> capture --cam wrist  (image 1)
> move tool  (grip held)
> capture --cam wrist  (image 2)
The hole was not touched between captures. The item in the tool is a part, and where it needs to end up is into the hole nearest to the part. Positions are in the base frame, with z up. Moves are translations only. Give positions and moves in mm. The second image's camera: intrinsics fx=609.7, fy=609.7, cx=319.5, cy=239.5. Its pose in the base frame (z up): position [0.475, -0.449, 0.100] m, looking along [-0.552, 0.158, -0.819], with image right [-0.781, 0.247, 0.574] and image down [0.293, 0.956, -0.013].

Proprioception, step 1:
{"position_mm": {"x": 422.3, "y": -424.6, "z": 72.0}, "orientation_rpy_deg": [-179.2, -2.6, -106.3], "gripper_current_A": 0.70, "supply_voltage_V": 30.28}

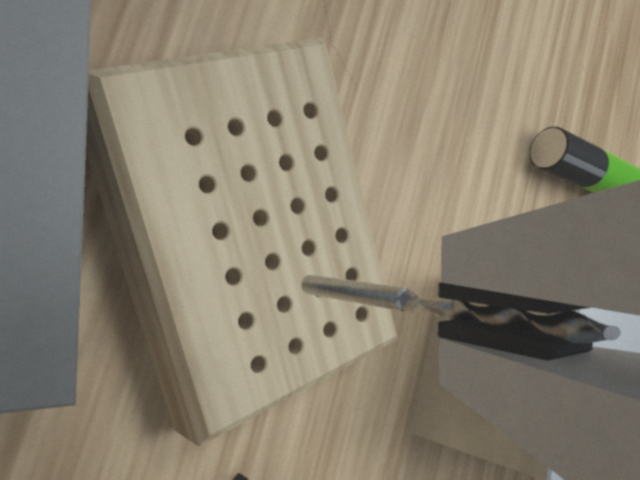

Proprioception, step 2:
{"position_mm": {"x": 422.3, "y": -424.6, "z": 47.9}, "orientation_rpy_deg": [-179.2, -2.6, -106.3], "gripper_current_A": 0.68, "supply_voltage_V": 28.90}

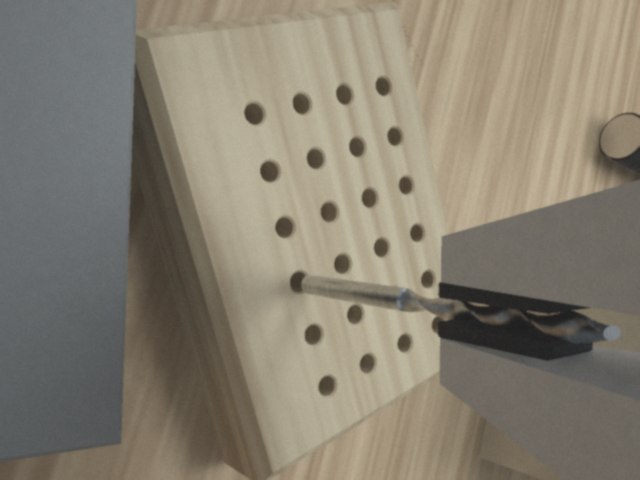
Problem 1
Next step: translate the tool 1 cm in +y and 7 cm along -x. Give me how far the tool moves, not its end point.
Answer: {"x": -70.0, "y": 10.0, "z": 0.0}
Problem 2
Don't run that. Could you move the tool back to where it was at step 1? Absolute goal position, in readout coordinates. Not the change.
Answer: {"x": 422.3, "y": -424.6, "z": 72.0}
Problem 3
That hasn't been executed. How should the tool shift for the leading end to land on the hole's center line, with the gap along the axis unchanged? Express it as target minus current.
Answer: {"x": 0.4, "y": -0.5, "z": 0.0}
